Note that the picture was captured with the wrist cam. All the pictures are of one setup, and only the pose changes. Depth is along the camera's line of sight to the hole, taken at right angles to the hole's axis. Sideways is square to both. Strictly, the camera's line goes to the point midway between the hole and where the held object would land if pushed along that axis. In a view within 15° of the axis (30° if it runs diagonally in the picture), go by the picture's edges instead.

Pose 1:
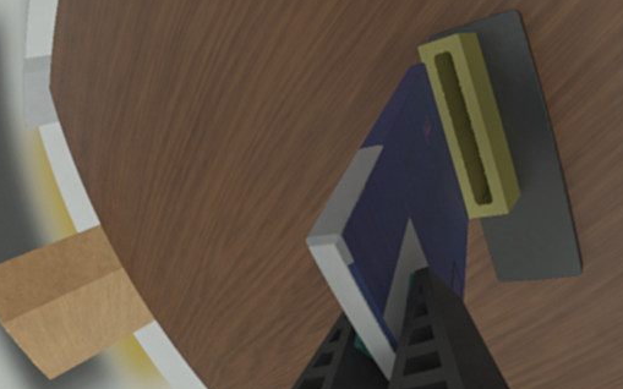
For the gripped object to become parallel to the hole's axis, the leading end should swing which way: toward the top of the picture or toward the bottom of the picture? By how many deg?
down, 9 deg

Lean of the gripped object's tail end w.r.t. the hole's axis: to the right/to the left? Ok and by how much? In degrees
right, 19 deg

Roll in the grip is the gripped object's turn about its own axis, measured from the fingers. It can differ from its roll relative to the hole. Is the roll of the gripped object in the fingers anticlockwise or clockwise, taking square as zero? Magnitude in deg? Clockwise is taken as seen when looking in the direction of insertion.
clockwise, 18 deg

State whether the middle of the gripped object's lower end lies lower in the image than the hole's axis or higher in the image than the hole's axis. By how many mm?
lower, 0.6 mm

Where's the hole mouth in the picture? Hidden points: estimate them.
(463, 130)

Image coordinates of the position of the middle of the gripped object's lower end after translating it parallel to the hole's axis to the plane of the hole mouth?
(463, 131)

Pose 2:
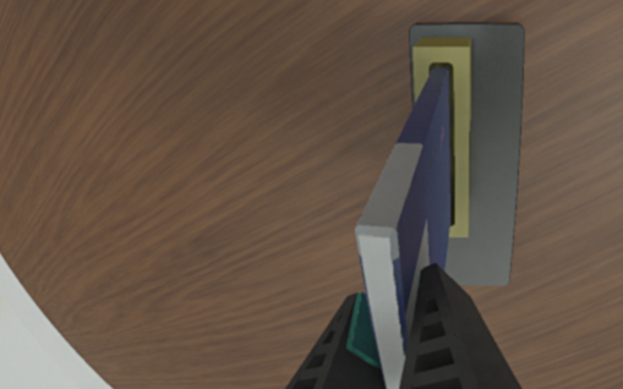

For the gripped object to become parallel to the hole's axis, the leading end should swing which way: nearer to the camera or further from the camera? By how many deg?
0 deg

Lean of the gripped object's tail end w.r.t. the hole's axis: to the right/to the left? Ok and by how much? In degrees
0 deg

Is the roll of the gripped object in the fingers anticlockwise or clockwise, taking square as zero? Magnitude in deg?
clockwise, 31 deg

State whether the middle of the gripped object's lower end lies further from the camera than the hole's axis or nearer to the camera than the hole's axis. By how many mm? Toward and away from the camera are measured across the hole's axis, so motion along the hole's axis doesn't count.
further, 0.5 mm

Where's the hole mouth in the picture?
(442, 151)

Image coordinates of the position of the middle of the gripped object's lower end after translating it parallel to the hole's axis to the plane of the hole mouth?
(442, 152)

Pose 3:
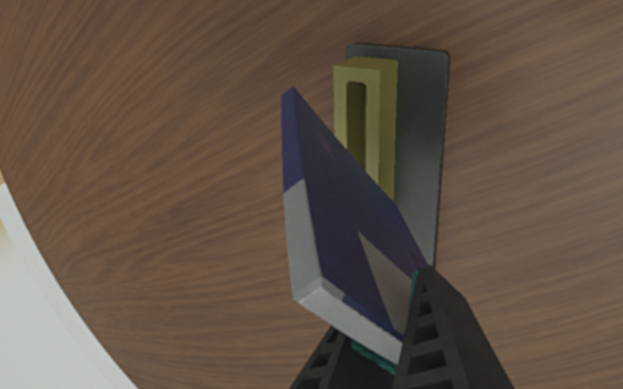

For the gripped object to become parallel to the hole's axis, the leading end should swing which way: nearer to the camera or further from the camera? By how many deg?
nearer, 22 deg

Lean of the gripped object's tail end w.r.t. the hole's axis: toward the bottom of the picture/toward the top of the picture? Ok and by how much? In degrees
down, 25 deg

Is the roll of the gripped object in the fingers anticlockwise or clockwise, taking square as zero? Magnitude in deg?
clockwise, 4 deg

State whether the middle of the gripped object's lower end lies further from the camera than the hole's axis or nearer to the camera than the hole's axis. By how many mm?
nearer, 9.0 mm

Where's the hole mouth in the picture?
(356, 162)

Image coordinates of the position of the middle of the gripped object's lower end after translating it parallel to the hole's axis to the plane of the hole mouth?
(358, 141)

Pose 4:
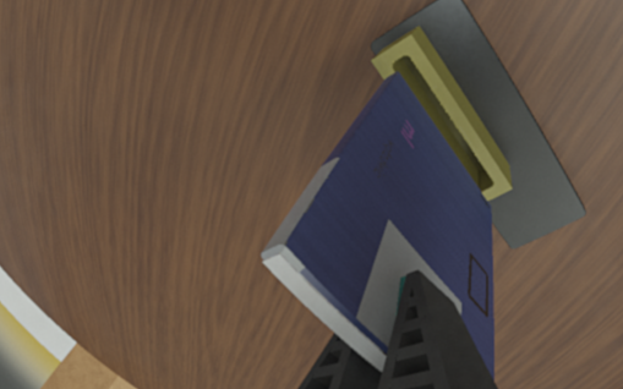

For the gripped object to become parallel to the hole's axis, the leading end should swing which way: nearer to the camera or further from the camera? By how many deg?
0 deg

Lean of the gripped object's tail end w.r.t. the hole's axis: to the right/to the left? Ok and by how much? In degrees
0 deg

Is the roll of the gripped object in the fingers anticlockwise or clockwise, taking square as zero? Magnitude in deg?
0 deg

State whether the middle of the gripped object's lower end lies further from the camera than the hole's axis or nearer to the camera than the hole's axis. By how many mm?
0.0 mm

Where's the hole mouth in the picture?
(445, 128)

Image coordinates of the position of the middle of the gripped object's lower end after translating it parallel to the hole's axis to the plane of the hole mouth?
(445, 128)

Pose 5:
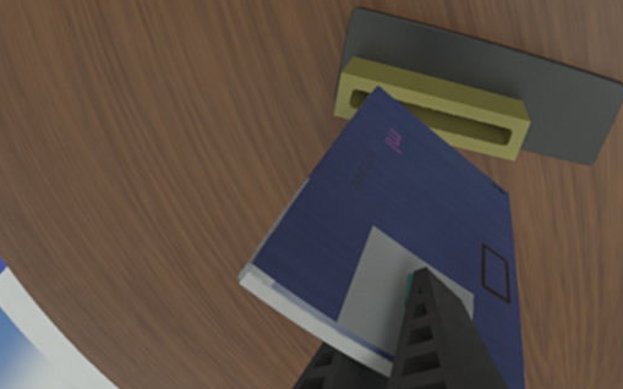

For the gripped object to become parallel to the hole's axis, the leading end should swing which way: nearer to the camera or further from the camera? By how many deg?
nearer, 3 deg

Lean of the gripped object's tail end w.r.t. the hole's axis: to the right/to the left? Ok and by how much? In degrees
left, 4 deg

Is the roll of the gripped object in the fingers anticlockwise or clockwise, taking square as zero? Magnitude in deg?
anticlockwise, 16 deg

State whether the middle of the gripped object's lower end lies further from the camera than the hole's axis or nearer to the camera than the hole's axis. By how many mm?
further, 3.2 mm

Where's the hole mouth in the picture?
(431, 118)

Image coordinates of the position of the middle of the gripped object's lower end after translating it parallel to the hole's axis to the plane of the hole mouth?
(442, 125)
